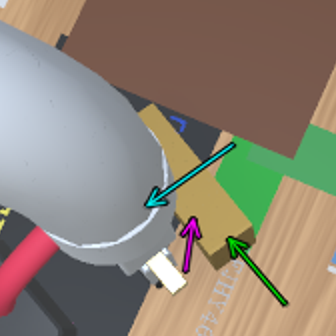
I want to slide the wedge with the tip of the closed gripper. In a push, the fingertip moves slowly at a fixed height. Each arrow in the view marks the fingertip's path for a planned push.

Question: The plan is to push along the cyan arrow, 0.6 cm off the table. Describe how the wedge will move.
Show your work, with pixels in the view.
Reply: The push goes from (232, 145) to (147, 205).
In the view, it goes mostly left.
The center of mass is at (197, 200). Projected to the push's height, it's at (198, 204).
The push's line passes above the center of mass.
Pushing left, above the center of mass, turns it counterclockwise.
Answer: It slides, and turns counterclockwise by about 50° (seen from above).
